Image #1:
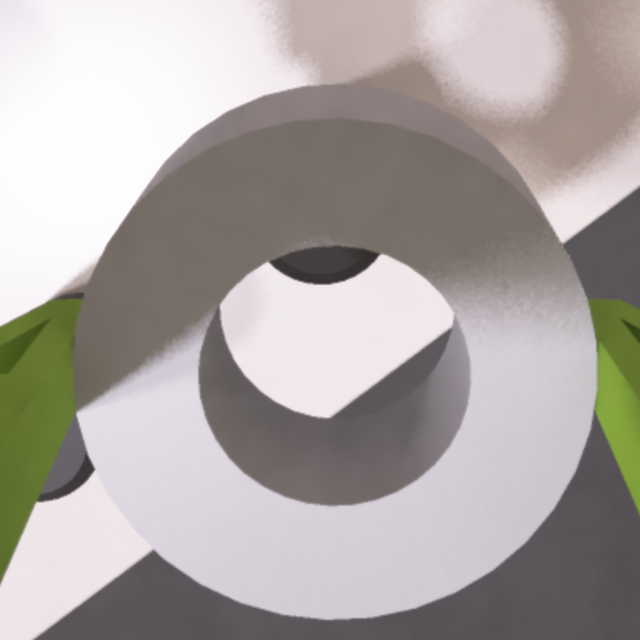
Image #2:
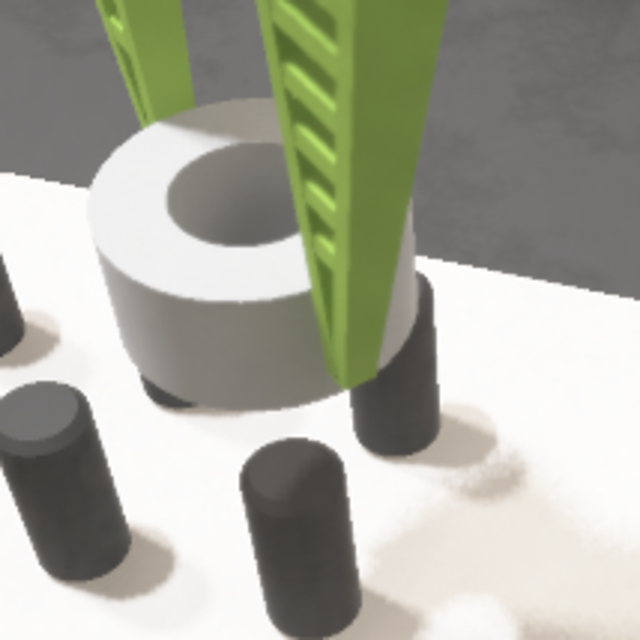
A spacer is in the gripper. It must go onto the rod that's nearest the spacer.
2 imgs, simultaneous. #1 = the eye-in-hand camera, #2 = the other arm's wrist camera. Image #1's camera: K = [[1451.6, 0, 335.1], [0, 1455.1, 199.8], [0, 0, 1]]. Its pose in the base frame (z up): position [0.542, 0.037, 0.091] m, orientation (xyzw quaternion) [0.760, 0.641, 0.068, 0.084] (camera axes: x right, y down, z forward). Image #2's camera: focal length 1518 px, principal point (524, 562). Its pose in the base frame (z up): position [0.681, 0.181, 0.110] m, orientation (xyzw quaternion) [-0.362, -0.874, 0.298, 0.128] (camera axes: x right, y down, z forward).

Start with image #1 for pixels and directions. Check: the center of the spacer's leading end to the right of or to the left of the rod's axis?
right

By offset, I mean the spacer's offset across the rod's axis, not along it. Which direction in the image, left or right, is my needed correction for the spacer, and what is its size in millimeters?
Left, 2.2 mm

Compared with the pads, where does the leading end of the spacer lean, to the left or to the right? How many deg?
right, 0.7°
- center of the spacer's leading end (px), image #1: (337, 307)
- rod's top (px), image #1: (320, 218)
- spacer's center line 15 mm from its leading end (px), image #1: (335, 354)
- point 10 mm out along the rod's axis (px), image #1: (319, 236)
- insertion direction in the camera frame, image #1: [0.00, -0.21, 0.98]
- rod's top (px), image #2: (291, 469)
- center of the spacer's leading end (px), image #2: (268, 306)
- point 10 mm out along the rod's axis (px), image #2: (284, 430)
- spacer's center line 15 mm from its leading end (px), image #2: (255, 229)
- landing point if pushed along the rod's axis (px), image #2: (297, 477)
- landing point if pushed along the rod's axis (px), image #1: (338, 218)
